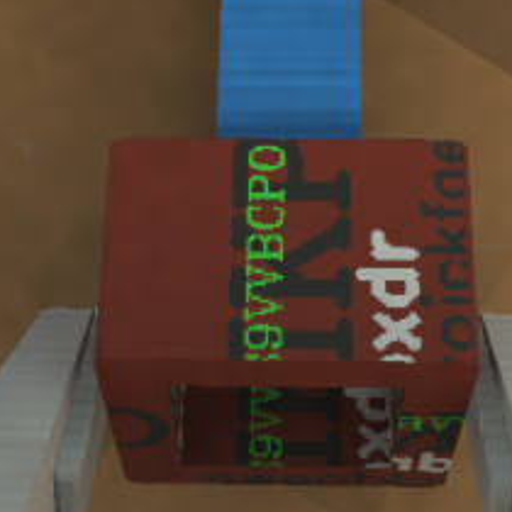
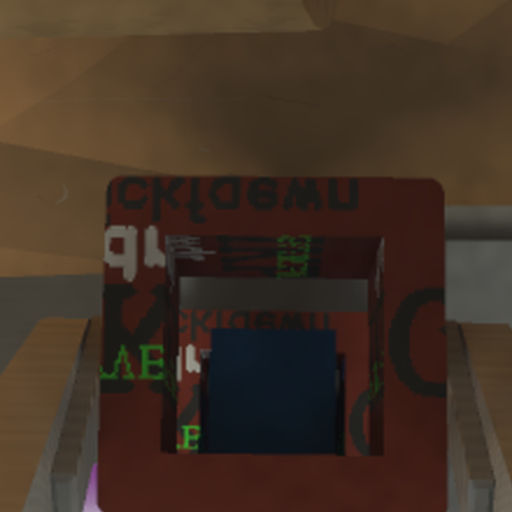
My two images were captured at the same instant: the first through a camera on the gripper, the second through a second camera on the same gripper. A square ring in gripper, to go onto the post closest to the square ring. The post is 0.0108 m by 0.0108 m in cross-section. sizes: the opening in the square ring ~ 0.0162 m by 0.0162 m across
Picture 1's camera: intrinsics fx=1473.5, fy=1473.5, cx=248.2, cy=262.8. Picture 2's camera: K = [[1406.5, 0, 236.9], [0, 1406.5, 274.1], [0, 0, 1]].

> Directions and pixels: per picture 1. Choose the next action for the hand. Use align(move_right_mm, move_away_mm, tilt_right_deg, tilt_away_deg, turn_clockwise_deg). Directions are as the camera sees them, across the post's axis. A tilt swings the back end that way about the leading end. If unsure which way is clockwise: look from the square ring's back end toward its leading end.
align(0.0, -1.7, 0, 0, 0)

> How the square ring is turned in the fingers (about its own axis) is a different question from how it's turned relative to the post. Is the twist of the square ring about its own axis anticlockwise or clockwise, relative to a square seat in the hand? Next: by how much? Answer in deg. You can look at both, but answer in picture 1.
0°
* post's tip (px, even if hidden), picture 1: (288, 209)
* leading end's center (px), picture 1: (287, 222)
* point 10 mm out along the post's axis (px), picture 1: (286, 328)
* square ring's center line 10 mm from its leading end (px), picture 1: (286, 340)
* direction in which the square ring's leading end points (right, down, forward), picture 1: [0.02, -0.89, 0.45]
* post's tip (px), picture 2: (272, 391)
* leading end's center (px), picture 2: (273, 371)
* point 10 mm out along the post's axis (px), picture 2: (272, 378)
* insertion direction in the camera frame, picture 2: [0.02, 0.18, 0.98]
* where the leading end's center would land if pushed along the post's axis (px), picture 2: (273, 371)
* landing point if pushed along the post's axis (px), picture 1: (287, 220)
